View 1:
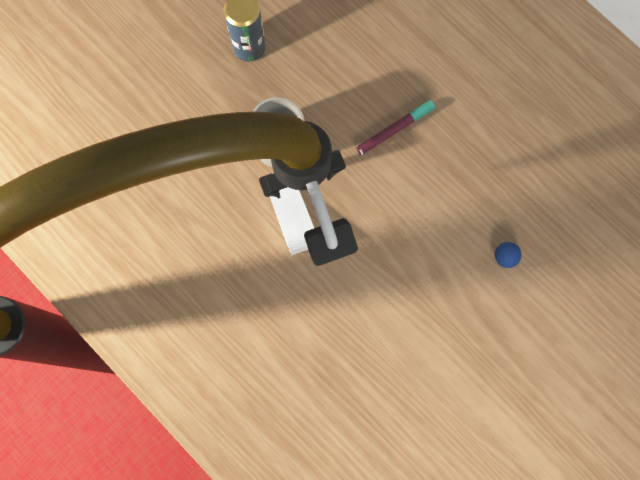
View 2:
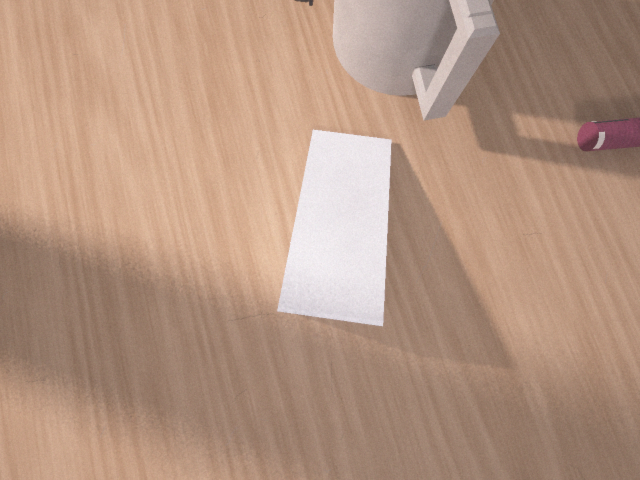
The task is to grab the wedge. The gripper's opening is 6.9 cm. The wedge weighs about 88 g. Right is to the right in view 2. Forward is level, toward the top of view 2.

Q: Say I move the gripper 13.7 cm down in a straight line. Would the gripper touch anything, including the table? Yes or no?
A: Yes
